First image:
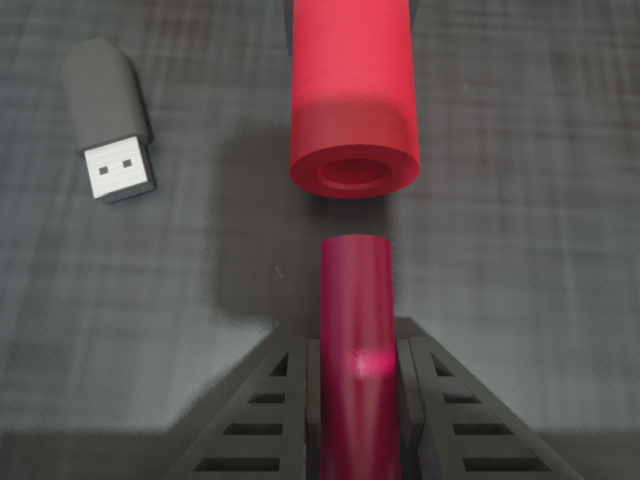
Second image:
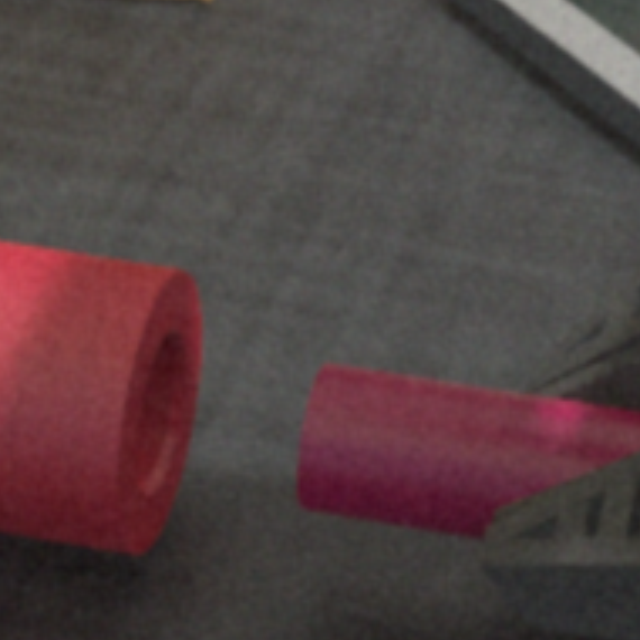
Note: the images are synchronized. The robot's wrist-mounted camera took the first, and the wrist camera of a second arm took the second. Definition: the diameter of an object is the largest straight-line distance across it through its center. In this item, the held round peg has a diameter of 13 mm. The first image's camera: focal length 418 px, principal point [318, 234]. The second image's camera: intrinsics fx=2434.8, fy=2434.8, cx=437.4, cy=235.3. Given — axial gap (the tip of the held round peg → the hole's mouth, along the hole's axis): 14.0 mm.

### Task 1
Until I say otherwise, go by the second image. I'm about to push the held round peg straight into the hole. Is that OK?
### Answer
Yes. It's lined up and straight, so slide it straight in.
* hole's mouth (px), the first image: [354, 175]
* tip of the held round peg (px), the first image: [355, 244]
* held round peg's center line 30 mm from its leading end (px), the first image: [358, 417]
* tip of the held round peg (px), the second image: [315, 436]
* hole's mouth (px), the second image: [161, 411]
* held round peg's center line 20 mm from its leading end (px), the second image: [540, 473]
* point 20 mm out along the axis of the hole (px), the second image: [382, 447]
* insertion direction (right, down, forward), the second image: [-0.98, -0.14, 0.15]
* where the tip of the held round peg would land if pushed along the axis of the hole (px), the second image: [161, 411]
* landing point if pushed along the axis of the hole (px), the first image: [354, 175]
